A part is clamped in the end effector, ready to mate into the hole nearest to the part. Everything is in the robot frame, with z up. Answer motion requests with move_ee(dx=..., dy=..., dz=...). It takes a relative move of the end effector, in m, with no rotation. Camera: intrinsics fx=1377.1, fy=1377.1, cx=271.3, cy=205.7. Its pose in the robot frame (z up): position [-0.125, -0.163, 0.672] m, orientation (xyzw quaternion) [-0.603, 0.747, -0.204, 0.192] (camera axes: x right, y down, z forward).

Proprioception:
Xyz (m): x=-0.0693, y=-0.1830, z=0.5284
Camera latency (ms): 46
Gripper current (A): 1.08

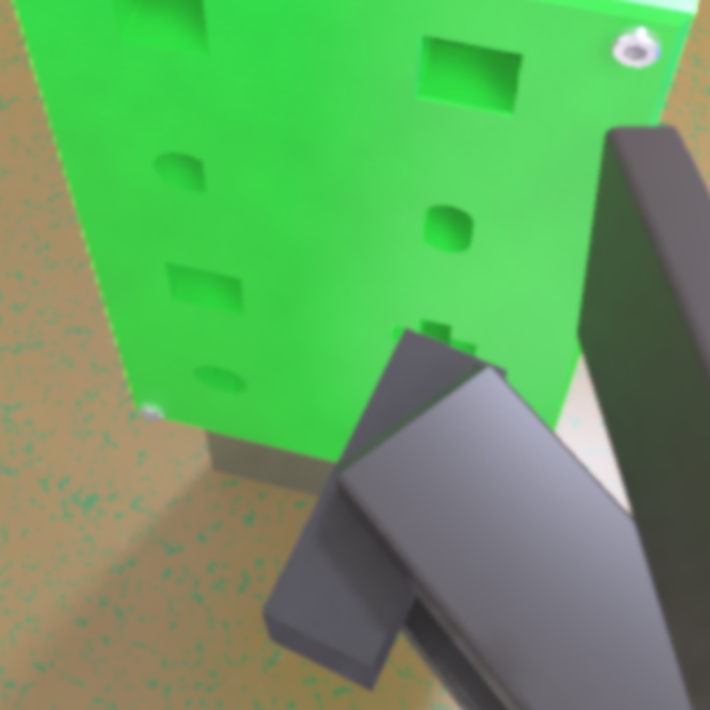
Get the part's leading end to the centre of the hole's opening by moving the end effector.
move_ee(dx=0.0404, dy=-0.0132, dz=-0.0004)
